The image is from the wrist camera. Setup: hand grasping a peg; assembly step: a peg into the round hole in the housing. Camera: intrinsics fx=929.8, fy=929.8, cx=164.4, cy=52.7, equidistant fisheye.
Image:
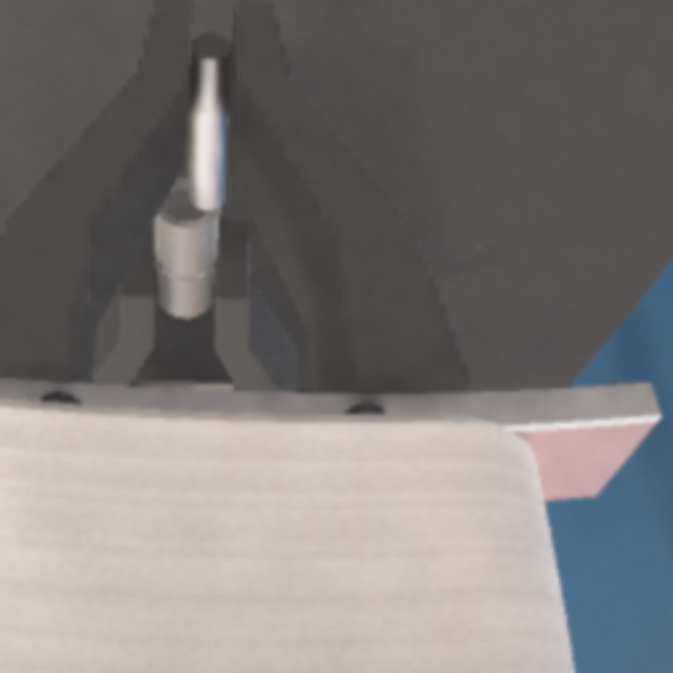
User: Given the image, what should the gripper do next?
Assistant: Shift the peg 4.2 mm left and 0.8 mm towards the camera. Then guide it straight in.

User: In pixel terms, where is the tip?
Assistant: [207, 196]

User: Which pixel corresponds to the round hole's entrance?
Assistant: [186, 202]

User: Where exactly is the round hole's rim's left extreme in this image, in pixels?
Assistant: [164, 201]

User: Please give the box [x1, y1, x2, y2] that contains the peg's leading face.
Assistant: [189, 183, 224, 210]

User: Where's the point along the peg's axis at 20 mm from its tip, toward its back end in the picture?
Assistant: [208, 128]

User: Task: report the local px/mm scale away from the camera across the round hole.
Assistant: 3.6

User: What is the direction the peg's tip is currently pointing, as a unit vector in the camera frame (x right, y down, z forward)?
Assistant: [0.02, 0.76, 0.65]

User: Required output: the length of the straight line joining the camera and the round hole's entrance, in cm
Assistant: 19.4 cm

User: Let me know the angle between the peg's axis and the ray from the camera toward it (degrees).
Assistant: 41

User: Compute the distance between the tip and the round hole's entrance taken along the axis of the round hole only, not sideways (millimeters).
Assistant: 1.1

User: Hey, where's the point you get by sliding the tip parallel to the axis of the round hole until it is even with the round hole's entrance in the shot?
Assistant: [206, 199]
